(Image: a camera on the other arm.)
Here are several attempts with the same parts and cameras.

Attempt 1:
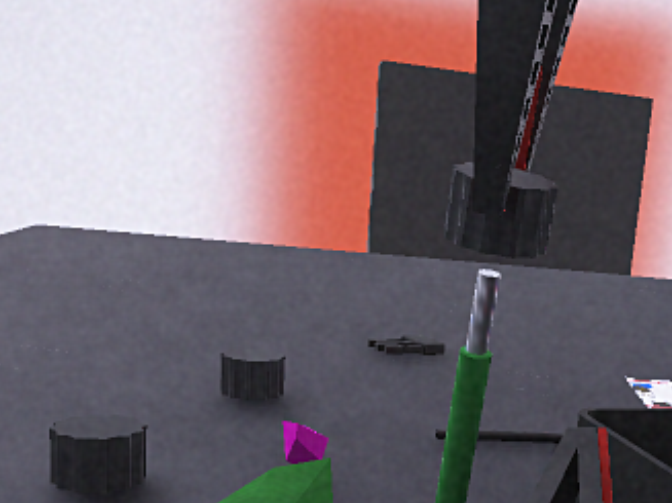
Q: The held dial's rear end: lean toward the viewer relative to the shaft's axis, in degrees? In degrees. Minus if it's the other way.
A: 0
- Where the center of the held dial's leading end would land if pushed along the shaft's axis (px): [489, 273]

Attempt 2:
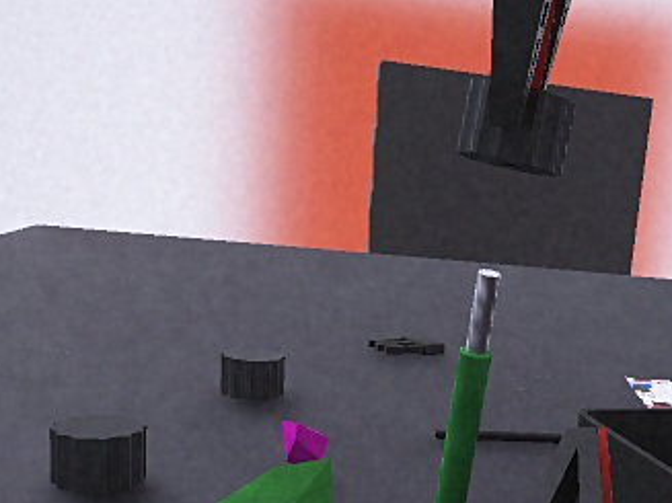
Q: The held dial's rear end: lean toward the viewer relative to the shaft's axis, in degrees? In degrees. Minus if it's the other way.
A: -14
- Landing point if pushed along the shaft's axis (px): [489, 273]

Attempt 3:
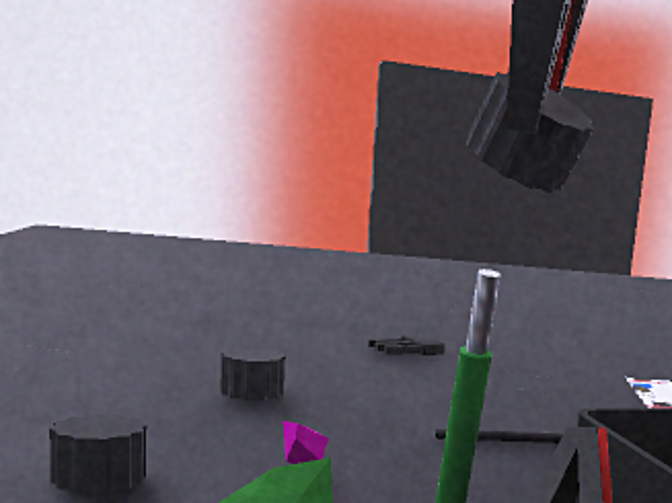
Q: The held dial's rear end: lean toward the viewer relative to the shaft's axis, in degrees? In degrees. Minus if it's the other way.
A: 9
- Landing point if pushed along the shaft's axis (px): [495, 272]

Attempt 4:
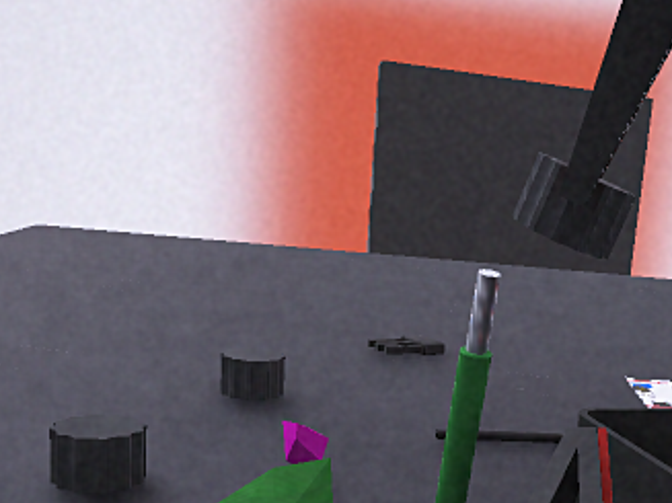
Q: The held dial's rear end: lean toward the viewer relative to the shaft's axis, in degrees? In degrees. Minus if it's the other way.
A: -6
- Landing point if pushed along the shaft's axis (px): [550, 284]

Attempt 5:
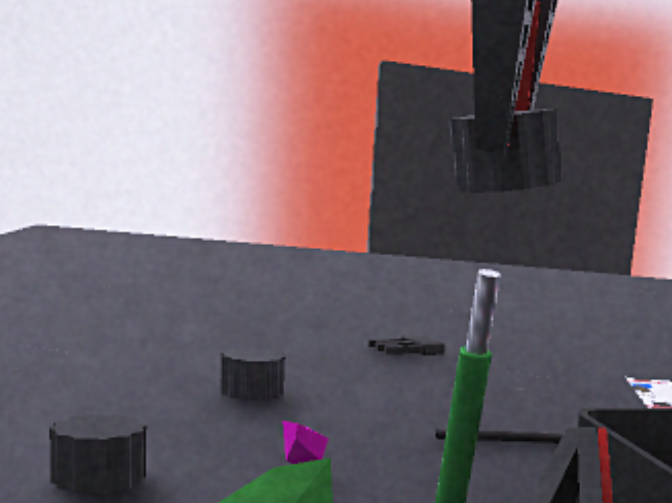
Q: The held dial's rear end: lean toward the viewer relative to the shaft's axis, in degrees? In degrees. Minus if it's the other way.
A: -5
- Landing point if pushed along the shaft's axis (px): [494, 274]

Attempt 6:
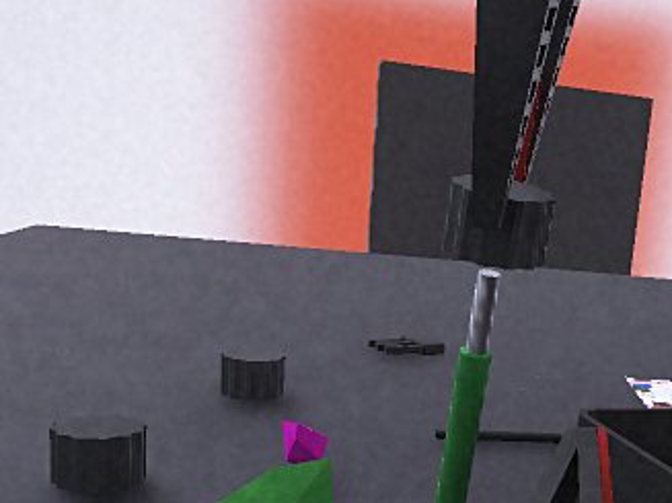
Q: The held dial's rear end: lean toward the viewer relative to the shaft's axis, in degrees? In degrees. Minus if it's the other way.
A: 0
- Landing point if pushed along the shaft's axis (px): [489, 273]

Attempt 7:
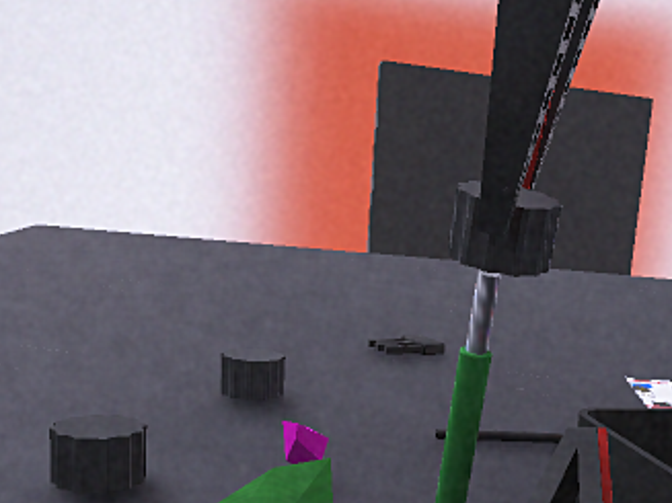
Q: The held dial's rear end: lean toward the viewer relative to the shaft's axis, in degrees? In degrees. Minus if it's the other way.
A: 0
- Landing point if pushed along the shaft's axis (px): [495, 274]

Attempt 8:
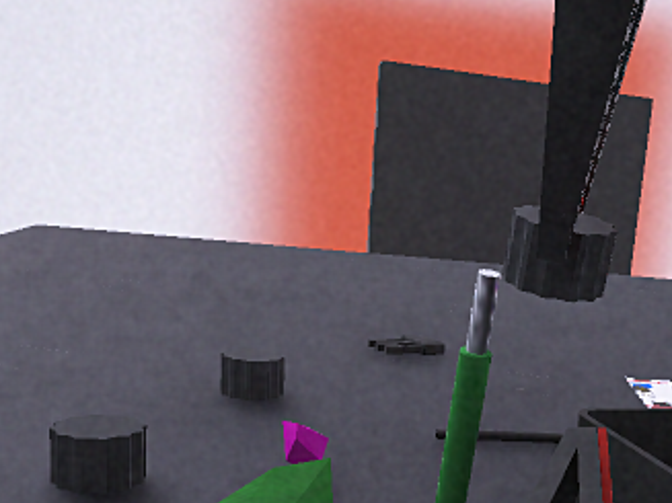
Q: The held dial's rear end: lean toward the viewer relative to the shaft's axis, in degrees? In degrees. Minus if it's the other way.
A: 0
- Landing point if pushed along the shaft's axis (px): [551, 287]
